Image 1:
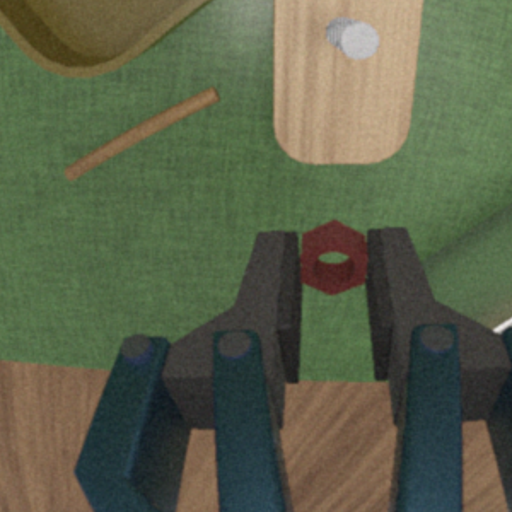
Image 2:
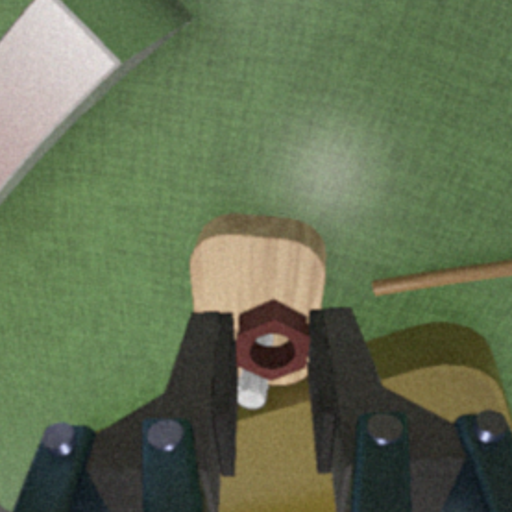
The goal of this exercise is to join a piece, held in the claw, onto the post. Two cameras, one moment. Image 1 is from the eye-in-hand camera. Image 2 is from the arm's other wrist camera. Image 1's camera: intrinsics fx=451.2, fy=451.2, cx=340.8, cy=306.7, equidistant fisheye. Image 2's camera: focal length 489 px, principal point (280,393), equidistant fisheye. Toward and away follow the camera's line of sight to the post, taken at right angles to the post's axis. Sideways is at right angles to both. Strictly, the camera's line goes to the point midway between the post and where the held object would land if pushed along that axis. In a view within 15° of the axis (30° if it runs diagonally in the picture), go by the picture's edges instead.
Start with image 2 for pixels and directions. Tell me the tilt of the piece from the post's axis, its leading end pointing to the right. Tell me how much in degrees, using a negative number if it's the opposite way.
-6

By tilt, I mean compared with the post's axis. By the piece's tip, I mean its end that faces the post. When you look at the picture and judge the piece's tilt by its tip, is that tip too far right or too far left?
The tip is too far left.

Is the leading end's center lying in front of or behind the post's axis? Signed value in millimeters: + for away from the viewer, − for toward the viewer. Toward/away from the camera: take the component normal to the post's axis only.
-40.7

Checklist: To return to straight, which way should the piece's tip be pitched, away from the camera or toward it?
The tip should be pitched 7° toward the camera.

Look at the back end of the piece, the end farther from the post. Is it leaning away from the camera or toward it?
Toward it

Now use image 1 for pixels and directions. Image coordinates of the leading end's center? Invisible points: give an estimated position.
(333,247)

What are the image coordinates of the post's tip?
(360,41)

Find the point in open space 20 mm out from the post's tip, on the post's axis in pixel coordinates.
(385,54)

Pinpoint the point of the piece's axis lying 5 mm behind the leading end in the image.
(333,263)

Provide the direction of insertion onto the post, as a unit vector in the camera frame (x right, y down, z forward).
[-0.16, -0.63, 0.76]

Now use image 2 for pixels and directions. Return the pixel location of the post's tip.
(250,399)

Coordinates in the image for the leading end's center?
(271,329)

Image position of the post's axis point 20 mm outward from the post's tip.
(239,463)

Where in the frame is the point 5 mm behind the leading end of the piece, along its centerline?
(272,346)

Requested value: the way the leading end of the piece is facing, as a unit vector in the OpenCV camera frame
[-0.03, -0.72, 0.70]

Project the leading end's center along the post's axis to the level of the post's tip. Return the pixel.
(278,286)

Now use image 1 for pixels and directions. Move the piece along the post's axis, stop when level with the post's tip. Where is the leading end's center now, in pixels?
(325,218)

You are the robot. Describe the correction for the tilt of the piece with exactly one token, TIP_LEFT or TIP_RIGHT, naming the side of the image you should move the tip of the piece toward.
TIP_LEFT

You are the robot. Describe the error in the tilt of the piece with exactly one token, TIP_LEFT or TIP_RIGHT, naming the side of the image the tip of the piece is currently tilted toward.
TIP_RIGHT

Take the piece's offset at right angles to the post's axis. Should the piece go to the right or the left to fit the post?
It should go to the right.

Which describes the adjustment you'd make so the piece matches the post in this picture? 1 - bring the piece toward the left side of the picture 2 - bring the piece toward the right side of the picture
2

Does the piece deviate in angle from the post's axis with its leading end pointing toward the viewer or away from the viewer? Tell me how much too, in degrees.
toward, 2°
